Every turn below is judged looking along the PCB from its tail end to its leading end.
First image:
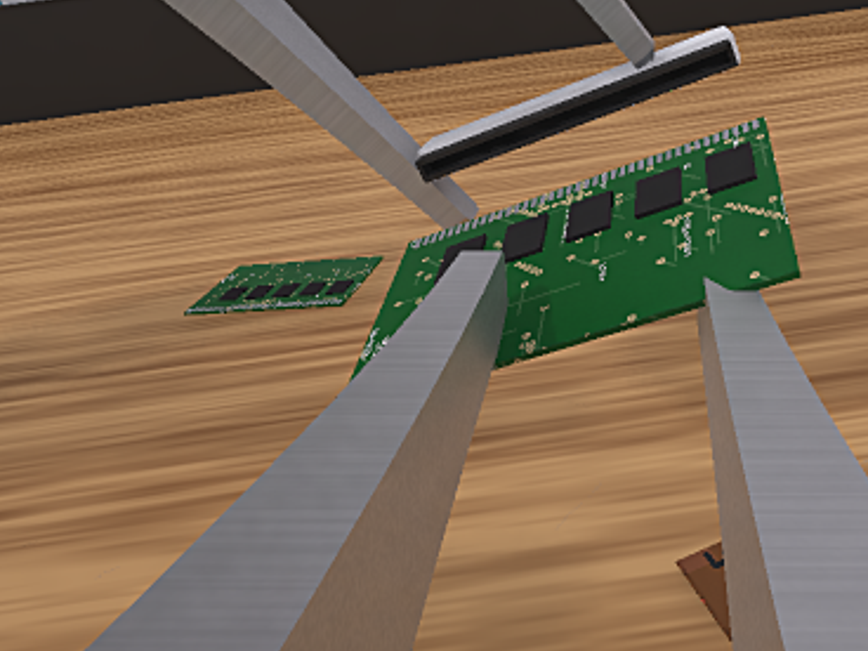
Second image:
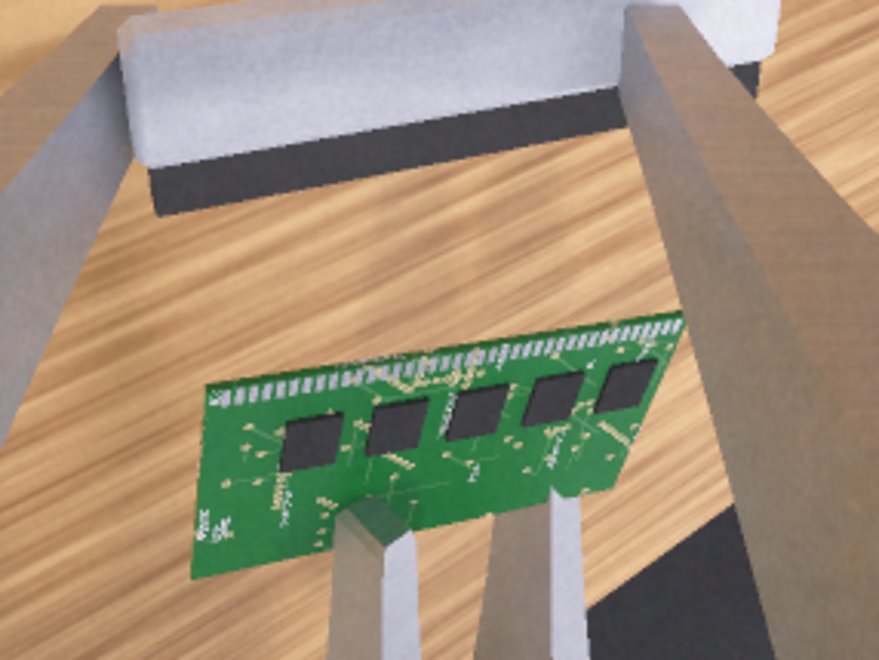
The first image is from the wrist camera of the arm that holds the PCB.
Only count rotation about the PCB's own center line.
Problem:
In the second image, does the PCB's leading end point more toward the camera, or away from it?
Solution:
Toward
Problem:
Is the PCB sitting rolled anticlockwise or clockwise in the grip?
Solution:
Anticlockwise
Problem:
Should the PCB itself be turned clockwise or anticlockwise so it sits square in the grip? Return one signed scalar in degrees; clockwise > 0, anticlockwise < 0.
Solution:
22
